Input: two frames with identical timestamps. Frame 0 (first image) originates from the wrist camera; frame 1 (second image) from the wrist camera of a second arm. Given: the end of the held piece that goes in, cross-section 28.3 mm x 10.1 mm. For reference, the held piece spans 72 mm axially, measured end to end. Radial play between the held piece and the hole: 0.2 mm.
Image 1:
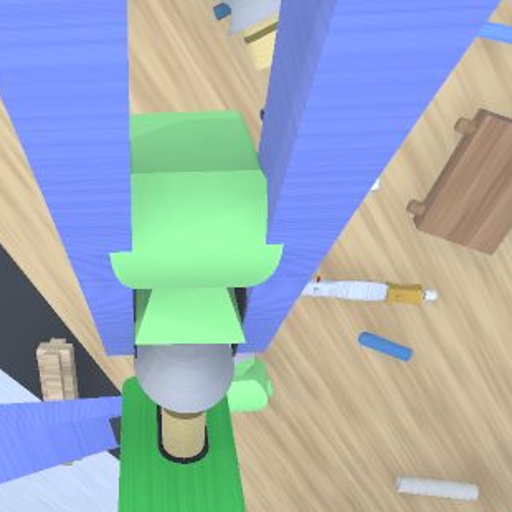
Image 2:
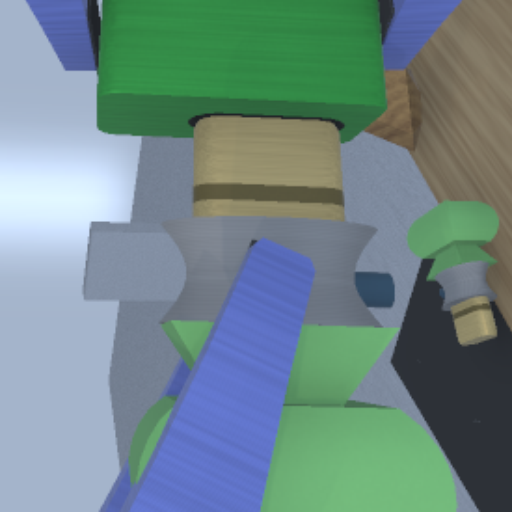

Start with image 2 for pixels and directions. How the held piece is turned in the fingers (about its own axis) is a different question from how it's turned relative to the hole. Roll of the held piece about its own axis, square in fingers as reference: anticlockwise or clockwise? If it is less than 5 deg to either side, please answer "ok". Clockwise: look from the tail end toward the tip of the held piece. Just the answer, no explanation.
ok
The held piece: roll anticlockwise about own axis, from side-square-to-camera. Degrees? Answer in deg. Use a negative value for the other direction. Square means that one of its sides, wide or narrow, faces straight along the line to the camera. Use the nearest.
-12
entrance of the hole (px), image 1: (181, 421)
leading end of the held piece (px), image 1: (181, 420)
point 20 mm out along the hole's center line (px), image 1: (183, 357)
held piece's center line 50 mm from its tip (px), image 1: (186, 242)
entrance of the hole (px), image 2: (266, 124)
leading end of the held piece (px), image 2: (266, 125)
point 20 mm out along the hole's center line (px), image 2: (268, 228)
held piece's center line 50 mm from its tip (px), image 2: (273, 407)
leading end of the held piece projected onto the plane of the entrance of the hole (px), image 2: (266, 124)
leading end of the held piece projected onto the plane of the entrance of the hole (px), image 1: (181, 421)
